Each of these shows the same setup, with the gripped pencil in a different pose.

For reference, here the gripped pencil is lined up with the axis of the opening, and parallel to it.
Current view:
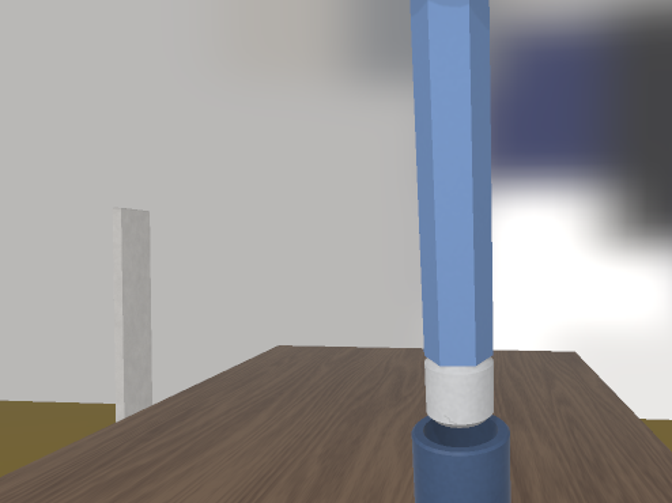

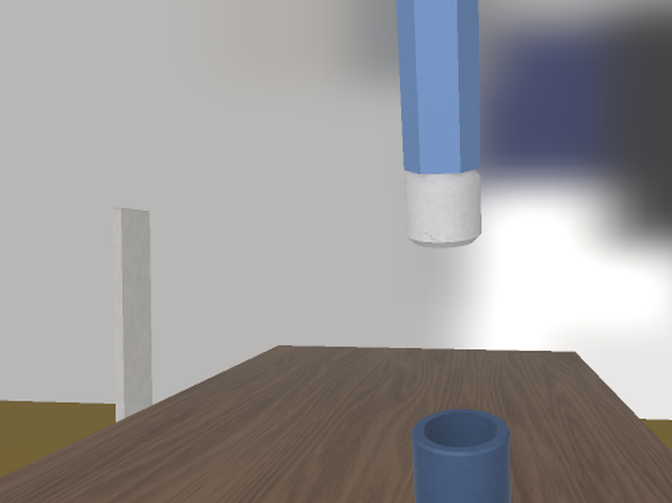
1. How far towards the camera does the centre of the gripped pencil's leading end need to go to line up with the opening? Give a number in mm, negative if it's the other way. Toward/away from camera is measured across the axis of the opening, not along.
-2.9
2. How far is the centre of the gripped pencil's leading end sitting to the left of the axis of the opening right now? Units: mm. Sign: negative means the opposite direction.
1.6
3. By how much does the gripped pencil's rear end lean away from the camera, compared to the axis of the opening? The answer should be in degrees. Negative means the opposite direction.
-1
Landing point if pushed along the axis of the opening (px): (450, 438)
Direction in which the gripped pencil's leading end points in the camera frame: [0.04, 0.95, 0.30]
